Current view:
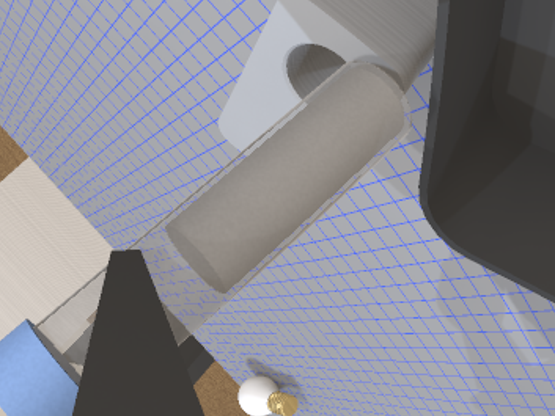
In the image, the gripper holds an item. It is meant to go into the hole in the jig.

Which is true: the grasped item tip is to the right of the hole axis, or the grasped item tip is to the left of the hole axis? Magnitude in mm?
right, 11.7 mm
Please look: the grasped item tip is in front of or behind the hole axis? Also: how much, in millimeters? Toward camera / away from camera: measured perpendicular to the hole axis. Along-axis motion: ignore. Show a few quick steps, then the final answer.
Leading end at (378, 97), hole at (321, 83)
Gap along the axis ≈ 3.4 mm
Pushed straight in, it lands at (384, 88)
Its miss has a component of 37.8 px toward the viewer
Scale that way ≈ 2.94 px/mm
Offset = 37.8 / 2.94 = 12.9 mm
=> in front, 12.9 mm
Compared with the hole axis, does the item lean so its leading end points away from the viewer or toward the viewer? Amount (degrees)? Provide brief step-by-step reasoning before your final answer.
If it were straight, the item would be seen about 46° from end-on
It's seen about 57° from end-on
Its back end leans 57 - 46 = 11° away from the viewer, so its leading end points toward the viewer
=> toward, 11 degrees
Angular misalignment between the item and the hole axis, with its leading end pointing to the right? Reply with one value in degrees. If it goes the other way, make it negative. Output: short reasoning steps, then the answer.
Leading end at (378, 97)
50 mm back along its center line: (212, 244)
If it were straight, that would be at (247, 253)
The difference has a component of 30.3 px to the left
At about 5.37 px/mm, that's 30.3 / 5.37 = 5.6 mm
Its back end leans asin(5.6 / 50) = 6° that way, so its leading end points to the right
=> +6
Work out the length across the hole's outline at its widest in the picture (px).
88 px
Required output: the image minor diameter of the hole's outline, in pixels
58 px
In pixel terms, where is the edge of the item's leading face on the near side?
(393, 79)
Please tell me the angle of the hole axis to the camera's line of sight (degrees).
48 degrees
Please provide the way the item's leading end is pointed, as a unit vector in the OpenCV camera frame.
[0.76, -0.64, 0.13]
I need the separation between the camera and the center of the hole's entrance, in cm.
15.5 cm
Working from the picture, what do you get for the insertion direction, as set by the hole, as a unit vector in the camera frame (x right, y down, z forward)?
[0.66, -0.67, 0.34]
